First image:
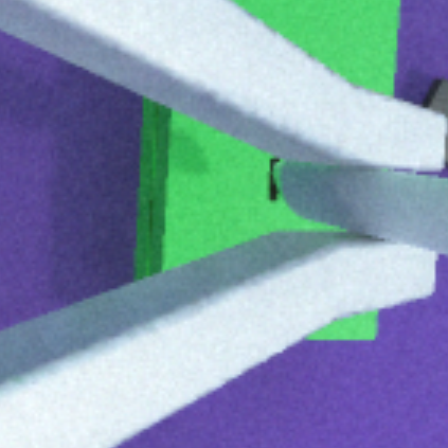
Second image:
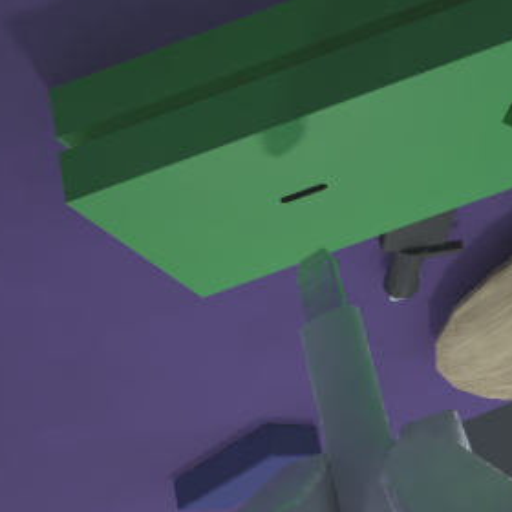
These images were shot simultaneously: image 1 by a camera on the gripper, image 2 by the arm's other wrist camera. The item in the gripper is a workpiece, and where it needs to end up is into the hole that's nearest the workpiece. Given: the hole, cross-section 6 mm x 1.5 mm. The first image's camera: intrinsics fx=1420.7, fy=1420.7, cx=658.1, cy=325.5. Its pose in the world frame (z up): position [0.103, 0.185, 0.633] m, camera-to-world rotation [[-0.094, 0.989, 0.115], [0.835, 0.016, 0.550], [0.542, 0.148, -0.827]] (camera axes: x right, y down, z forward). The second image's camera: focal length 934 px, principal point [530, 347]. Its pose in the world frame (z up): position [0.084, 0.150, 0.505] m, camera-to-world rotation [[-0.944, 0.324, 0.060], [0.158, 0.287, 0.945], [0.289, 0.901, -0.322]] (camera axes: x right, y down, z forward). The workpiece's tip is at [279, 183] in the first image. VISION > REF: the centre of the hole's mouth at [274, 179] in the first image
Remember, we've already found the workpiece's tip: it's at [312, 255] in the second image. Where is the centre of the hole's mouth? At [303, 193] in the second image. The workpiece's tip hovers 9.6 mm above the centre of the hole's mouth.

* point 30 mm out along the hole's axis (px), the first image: [356, 195]
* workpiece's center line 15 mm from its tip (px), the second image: [342, 376]
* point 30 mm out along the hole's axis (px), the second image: [362, 427]
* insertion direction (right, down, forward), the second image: [-0.29, -0.90, 0.32]
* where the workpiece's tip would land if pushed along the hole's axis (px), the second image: [295, 184]
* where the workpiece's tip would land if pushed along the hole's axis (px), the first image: [256, 178]
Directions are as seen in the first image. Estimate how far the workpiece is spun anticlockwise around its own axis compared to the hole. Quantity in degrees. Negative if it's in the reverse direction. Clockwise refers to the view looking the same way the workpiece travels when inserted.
23
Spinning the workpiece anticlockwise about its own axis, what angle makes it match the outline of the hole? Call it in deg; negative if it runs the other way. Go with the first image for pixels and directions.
-23
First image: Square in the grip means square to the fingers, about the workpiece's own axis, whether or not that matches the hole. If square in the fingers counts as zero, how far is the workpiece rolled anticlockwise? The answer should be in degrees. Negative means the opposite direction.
23
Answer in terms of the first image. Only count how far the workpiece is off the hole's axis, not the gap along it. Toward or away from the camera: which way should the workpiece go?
Away from the camera
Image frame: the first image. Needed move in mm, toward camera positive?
-2 mm
